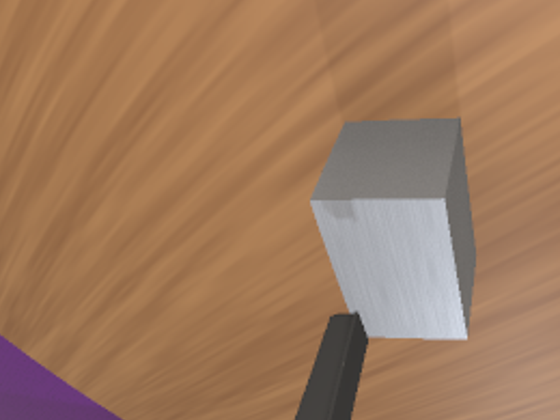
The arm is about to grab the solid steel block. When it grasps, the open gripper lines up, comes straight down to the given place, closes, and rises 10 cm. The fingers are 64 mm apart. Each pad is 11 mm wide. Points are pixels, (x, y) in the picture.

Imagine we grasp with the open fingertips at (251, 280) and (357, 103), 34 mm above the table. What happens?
The fingers miss it, and close on air.
